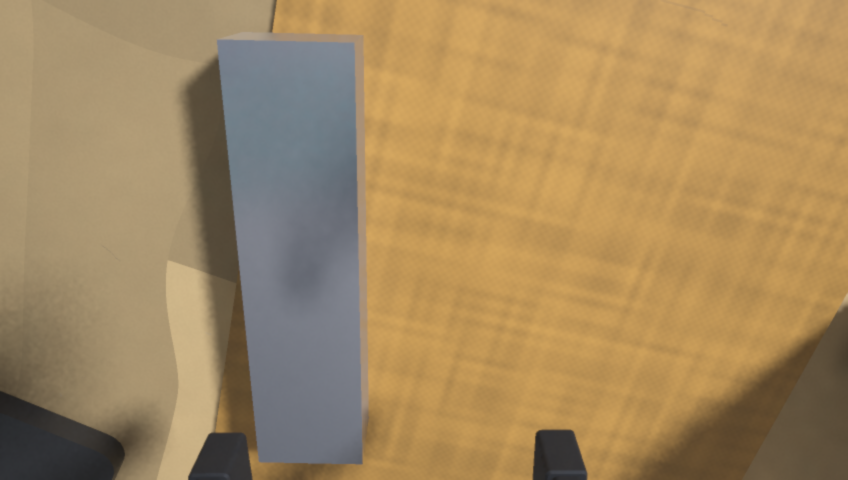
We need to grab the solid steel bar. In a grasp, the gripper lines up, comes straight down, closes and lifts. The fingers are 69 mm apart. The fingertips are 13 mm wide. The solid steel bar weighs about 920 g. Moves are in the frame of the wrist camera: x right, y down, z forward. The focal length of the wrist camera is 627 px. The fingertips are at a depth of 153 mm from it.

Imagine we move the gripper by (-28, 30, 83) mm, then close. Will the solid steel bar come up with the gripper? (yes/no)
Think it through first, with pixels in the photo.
Open fingertips: (238, 460) and (421, 458)
Their height above the table: 6 mm
Way in: clear.
Between the pads: nothing. They close 7 mm to the side of it.
Answer: no
